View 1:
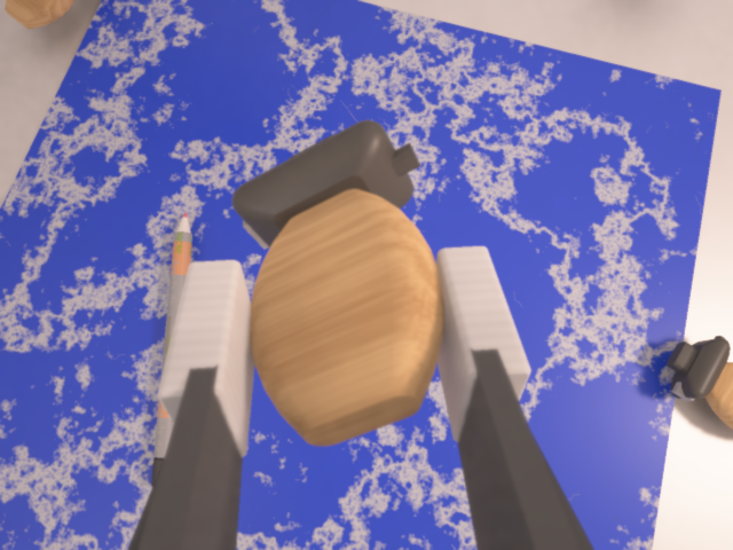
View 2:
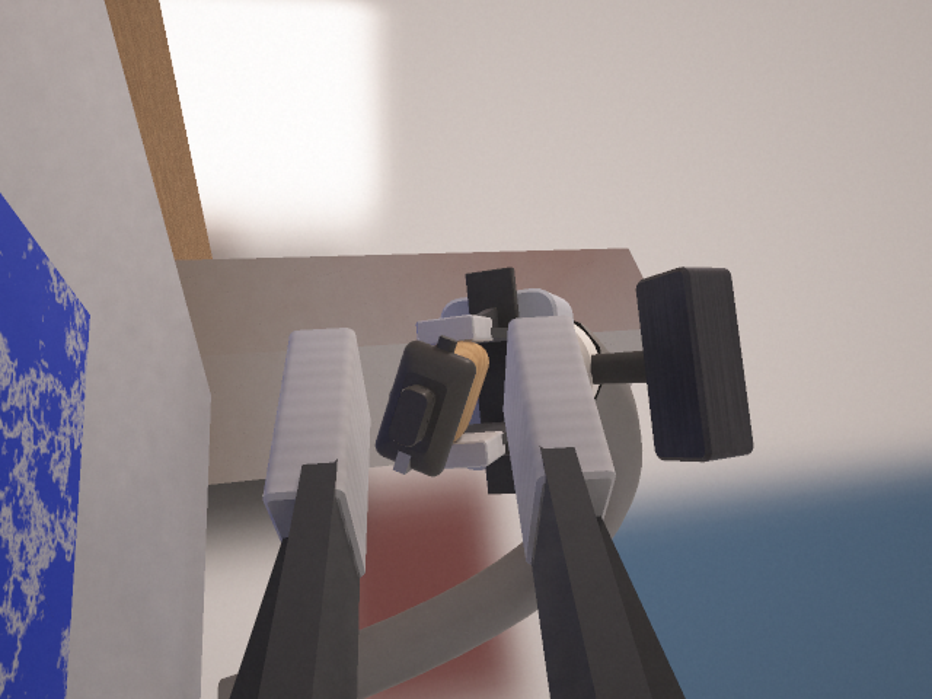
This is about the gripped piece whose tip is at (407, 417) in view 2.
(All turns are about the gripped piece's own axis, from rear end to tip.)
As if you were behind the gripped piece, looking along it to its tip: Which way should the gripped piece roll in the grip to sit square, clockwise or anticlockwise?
Clockwise
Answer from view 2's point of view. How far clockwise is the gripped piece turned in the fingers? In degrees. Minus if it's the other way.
26
